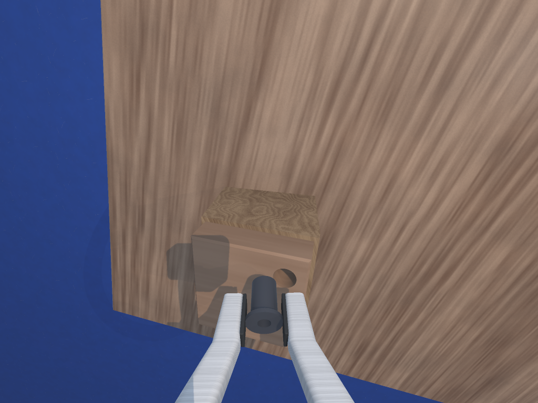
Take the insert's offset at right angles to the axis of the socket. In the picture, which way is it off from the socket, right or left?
left

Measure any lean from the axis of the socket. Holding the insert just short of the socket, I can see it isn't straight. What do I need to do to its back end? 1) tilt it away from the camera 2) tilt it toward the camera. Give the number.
2

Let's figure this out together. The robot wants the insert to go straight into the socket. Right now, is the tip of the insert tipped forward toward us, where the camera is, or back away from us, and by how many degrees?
Forward toward us, 5 degrees.

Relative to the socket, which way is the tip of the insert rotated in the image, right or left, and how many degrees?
Left, 16 degrees

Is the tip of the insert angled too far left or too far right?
Too far left
